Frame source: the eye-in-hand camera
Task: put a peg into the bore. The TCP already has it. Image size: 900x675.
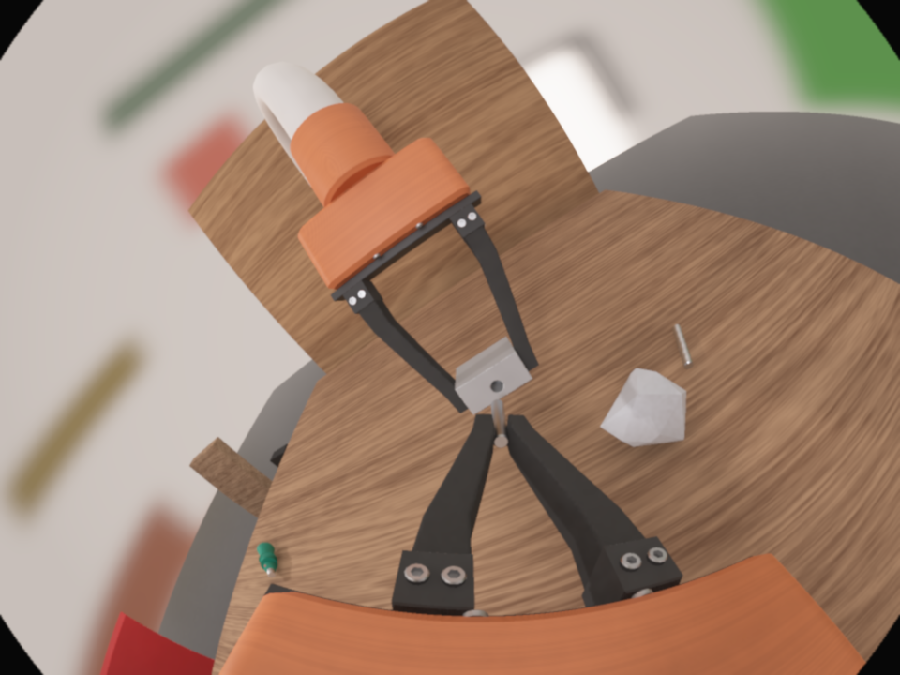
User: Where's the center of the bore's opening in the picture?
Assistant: [497, 386]
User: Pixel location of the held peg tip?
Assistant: [497, 404]
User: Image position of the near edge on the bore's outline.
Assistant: [495, 380]
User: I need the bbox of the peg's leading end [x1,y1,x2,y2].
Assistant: [492, 400, 502, 409]
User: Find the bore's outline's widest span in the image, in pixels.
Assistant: 13 px
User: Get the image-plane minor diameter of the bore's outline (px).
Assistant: 12 px
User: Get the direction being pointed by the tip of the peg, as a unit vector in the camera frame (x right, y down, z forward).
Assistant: [0.09, -0.21, 0.97]
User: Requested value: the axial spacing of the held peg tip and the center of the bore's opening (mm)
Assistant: 20 mm
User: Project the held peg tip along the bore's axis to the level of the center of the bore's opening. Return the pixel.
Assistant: [494, 392]
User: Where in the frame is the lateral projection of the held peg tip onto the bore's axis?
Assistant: [500, 398]
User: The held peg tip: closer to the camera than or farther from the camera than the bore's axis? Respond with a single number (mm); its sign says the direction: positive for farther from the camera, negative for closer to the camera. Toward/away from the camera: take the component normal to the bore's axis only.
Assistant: 3
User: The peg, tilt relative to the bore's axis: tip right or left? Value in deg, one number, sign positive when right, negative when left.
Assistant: 3
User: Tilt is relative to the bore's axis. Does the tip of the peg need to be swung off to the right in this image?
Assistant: No.
